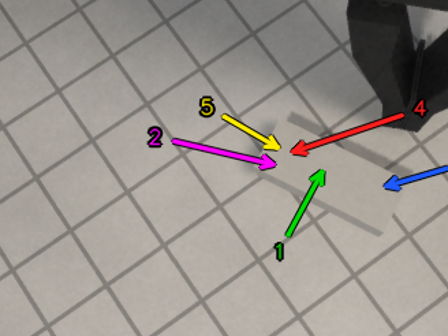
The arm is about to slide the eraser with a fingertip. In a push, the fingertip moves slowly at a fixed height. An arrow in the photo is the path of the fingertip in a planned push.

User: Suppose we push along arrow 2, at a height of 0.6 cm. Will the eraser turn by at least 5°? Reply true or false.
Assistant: false

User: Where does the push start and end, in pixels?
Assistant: From [174, 141] to [273, 164]
